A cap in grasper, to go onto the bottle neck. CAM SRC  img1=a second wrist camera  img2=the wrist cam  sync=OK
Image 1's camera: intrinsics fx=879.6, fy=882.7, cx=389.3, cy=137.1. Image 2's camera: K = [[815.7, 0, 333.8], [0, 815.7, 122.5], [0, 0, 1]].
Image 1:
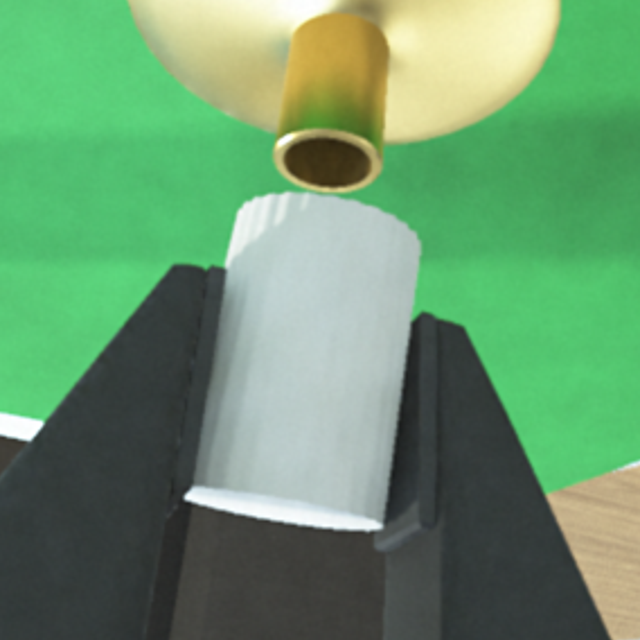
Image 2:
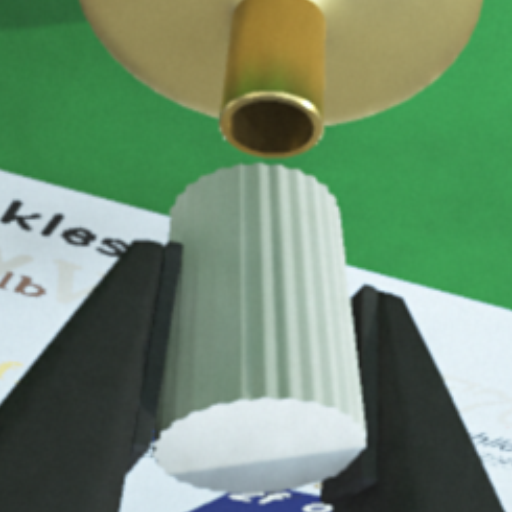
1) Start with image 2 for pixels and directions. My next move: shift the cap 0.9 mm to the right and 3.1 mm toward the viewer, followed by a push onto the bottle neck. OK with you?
Not yet. Swing the cap's back end 5 degrees to the left and 7 degrees away from the viewer, pivoting on its leading end. Then make that move, and push it straight on.
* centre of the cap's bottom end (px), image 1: (329, 234)
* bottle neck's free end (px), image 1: (327, 163)
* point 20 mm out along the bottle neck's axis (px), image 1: (307, 346)
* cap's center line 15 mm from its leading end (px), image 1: (298, 394)
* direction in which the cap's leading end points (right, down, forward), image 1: [0.14, -0.86, 0.48]
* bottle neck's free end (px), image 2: (271, 128)
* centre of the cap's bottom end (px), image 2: (255, 221)
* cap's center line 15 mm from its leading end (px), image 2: (258, 349)
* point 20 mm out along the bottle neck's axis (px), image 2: (259, 295)
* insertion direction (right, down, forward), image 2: [0.01, -0.78, 0.63]
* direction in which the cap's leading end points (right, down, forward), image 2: [-0.09, -0.69, 0.72]
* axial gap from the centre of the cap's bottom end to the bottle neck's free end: 10.0 mm
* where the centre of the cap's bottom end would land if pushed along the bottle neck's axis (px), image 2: (261, 144)
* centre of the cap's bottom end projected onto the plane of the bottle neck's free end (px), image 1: (338, 147)
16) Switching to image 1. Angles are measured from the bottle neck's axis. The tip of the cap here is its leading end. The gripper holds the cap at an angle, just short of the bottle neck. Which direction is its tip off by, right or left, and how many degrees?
Right, 5 degrees
